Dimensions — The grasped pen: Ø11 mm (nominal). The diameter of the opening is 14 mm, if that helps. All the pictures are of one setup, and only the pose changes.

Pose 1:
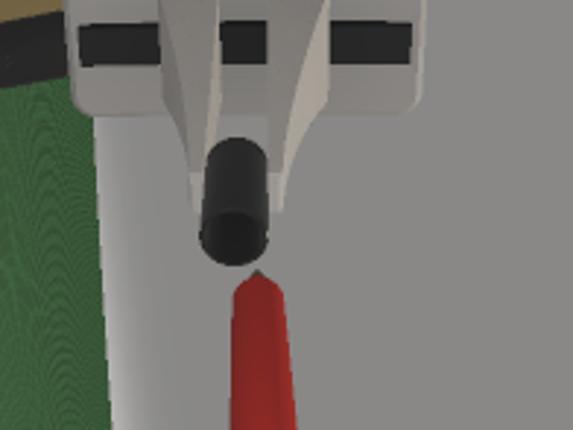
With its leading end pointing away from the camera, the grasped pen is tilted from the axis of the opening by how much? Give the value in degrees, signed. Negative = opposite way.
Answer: 13
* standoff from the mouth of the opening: 1.19 cm

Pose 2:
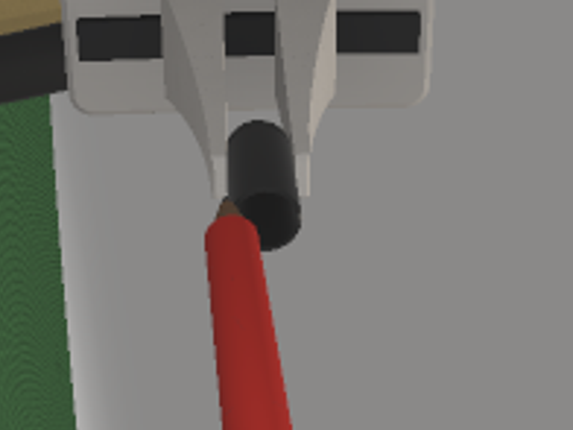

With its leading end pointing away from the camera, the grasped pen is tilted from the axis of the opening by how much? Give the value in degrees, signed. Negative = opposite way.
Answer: 0
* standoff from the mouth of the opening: 0.02 cm

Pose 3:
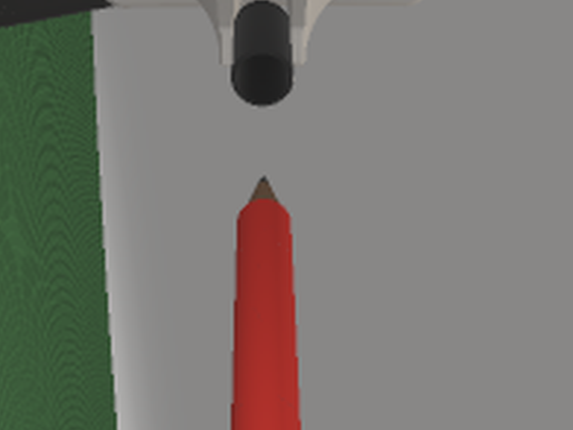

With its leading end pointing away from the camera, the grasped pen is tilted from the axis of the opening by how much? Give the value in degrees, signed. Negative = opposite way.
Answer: 0
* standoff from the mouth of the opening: 5.28 cm

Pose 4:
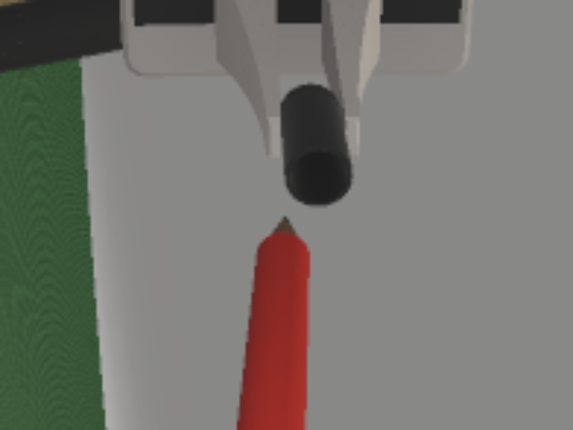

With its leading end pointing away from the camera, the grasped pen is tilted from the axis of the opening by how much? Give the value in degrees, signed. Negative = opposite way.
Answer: 5
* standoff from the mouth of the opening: 2.01 cm

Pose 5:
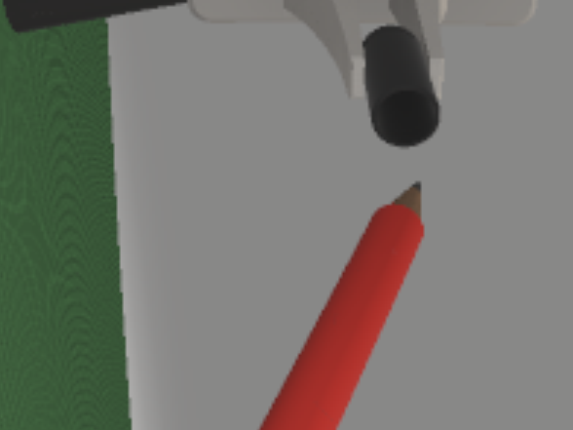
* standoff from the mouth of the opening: 2.70 cm

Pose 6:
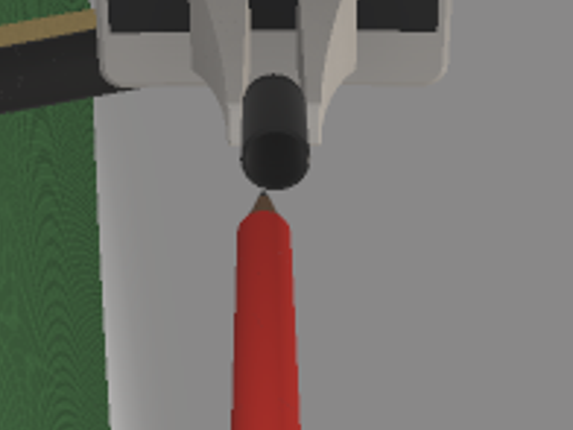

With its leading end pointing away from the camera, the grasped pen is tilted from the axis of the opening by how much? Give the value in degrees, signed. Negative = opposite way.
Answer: -3
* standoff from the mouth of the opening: 1.71 cm

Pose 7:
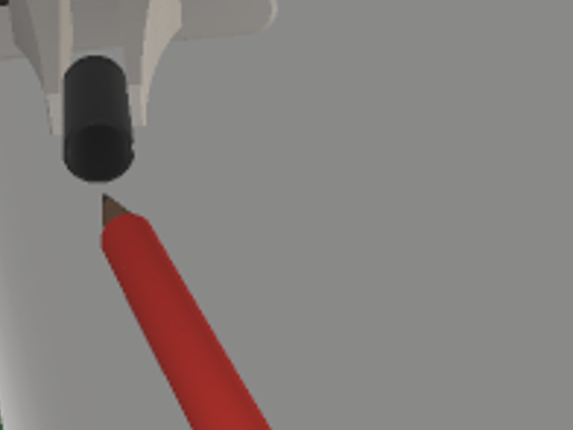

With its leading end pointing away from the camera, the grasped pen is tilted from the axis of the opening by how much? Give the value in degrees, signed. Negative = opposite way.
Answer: 0
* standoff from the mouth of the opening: 1.47 cm

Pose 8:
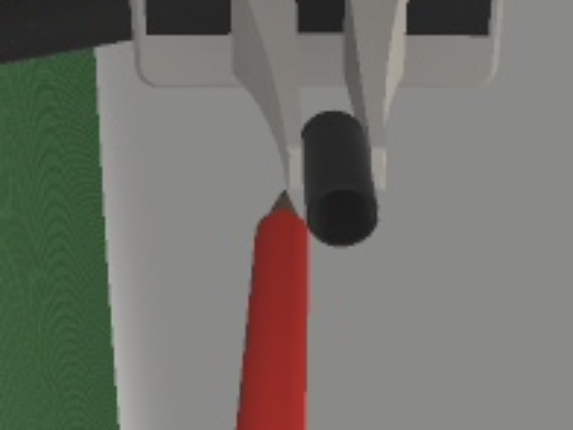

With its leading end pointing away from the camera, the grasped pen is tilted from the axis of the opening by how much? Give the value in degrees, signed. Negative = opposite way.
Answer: 2
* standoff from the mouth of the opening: 0.02 cm
